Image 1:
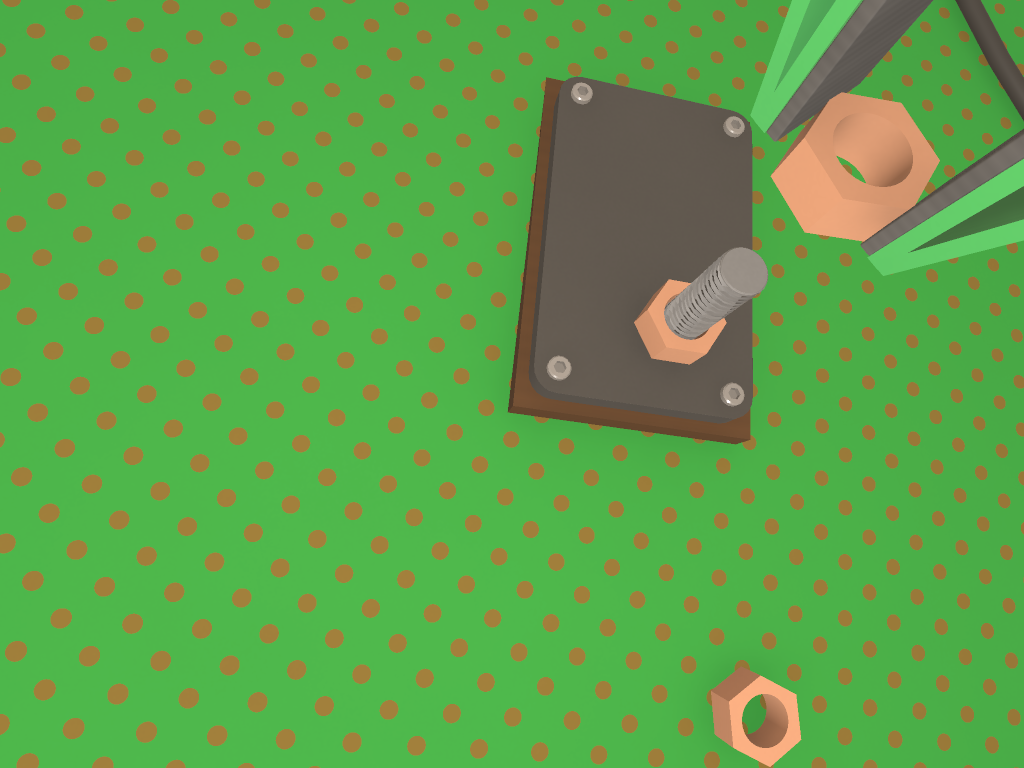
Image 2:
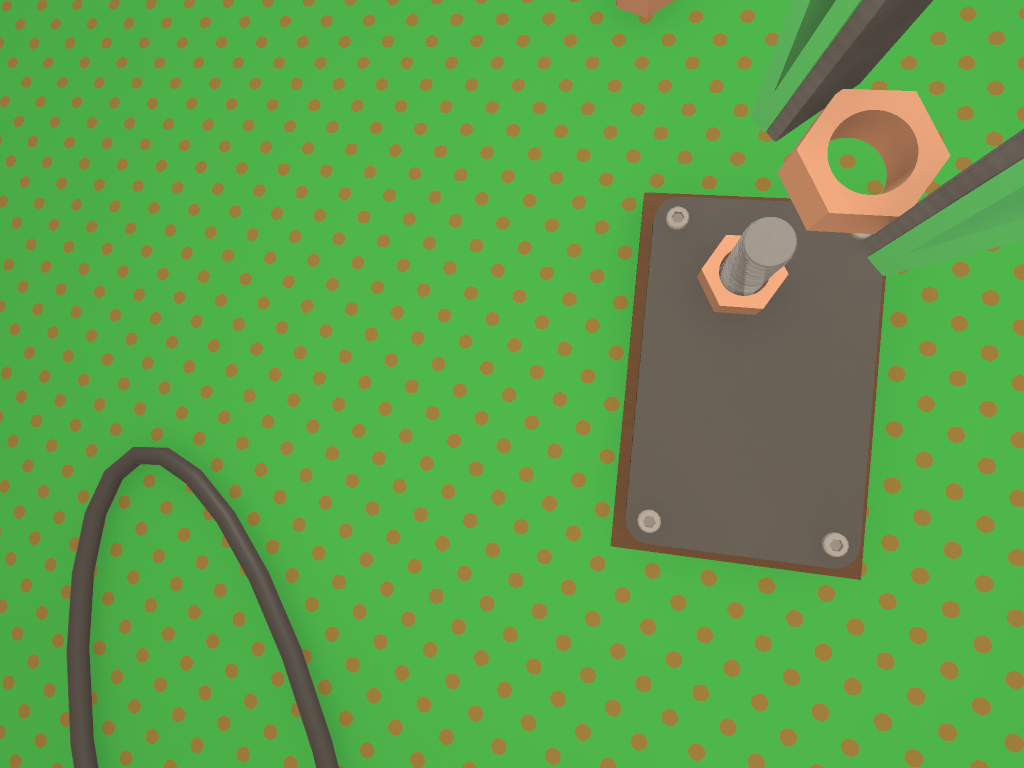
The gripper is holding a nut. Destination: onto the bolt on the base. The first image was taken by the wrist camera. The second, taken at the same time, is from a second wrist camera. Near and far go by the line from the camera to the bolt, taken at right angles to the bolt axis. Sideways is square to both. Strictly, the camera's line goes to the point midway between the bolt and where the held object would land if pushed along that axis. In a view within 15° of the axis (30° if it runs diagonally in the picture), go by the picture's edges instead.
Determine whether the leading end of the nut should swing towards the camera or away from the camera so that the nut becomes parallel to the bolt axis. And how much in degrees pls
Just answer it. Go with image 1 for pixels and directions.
1° towards
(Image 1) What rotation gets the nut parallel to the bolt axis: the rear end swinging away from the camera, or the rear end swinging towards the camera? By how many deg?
1° away
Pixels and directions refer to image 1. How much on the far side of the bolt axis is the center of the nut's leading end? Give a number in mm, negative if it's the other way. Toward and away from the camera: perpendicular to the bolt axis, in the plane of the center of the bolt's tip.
-3
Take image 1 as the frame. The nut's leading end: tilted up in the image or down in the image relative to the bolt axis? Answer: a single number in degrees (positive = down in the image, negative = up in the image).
3
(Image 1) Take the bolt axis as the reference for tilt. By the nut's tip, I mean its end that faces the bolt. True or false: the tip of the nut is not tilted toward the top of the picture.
True
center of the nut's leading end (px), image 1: (832, 187)
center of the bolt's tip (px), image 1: (745, 270)
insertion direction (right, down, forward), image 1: [-0.18, 0.25, 0.95]
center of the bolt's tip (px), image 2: (770, 241)
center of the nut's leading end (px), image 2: (845, 176)
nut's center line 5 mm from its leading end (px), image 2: (860, 162)
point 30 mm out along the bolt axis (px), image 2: (821, 182)
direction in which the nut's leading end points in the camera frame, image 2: [0.11, 0.03, 0.99]
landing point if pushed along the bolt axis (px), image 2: (790, 235)
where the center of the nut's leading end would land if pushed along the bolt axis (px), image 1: (727, 273)
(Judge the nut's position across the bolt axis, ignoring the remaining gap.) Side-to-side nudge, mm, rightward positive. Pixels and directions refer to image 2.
-4 mm
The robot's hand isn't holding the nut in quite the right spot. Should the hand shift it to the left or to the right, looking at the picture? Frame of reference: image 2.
It should shift it to the left.
